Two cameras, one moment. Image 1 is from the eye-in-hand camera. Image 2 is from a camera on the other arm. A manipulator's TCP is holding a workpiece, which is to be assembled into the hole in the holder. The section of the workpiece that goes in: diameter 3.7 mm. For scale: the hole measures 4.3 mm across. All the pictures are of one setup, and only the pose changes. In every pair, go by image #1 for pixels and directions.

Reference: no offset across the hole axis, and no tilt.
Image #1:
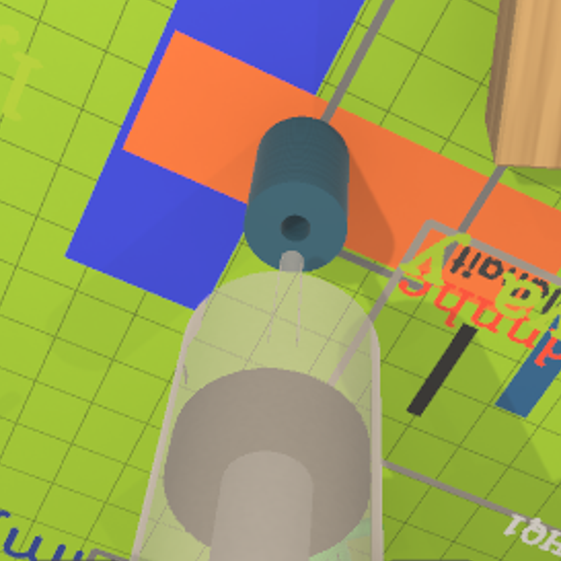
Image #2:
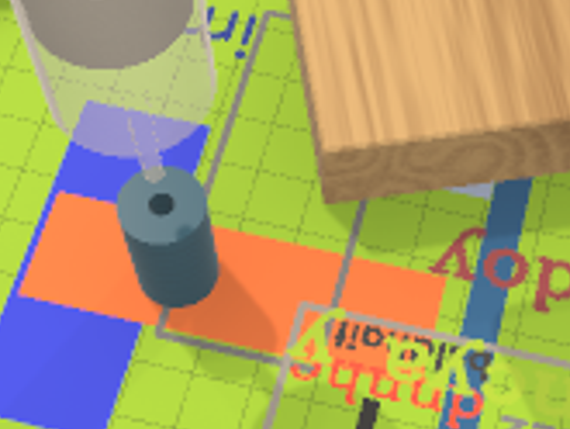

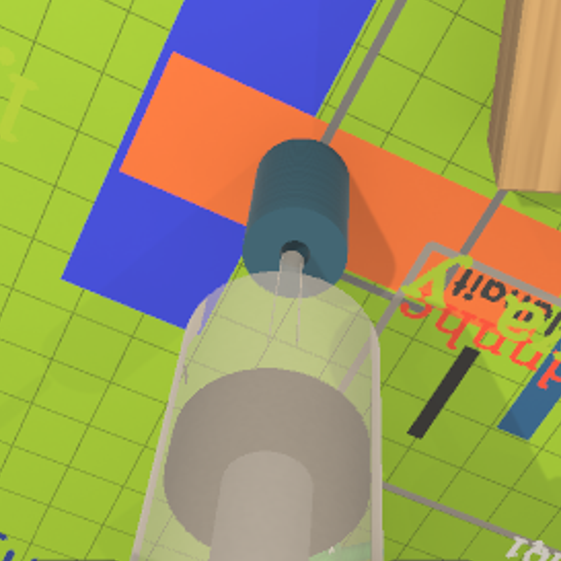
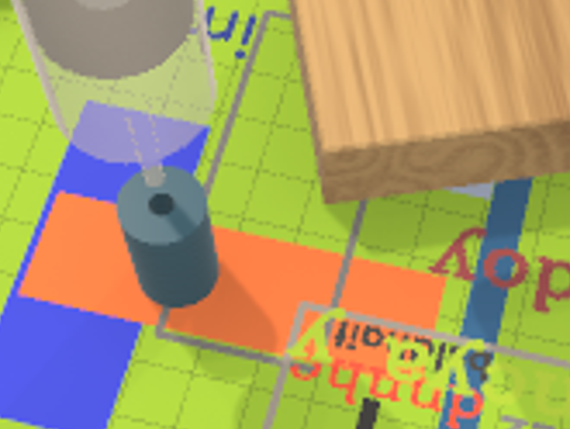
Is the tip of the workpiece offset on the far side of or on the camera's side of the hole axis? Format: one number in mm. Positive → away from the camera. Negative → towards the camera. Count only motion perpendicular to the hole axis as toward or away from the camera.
-1.8
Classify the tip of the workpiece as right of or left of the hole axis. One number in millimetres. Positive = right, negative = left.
-0.3
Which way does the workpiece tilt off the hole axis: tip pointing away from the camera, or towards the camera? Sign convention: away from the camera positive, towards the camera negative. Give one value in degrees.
0
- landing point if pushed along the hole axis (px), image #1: (293, 242)
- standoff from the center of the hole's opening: 4.6 mm

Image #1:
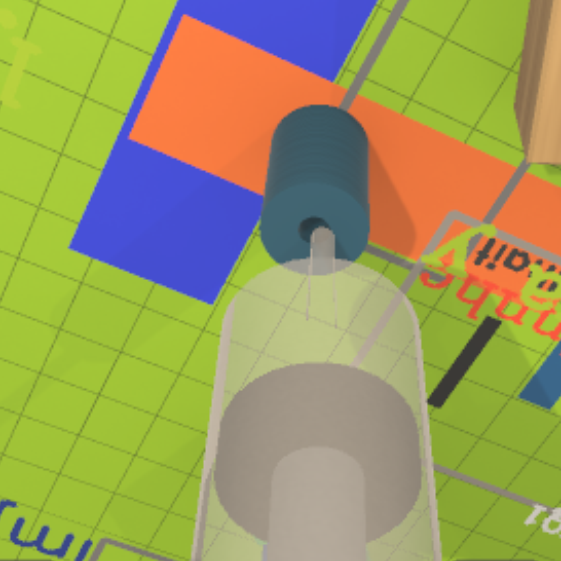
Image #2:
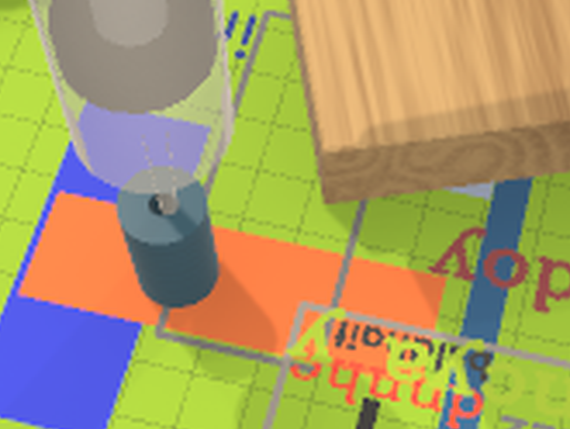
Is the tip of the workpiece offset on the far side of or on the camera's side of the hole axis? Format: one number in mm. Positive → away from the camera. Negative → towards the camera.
0.7
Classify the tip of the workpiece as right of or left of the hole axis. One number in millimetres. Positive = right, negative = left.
1.2
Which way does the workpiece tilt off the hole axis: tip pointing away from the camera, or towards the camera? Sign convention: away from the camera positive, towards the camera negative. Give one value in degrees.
0
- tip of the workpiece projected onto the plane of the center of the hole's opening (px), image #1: (322, 235)
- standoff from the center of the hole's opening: 0.2 mm
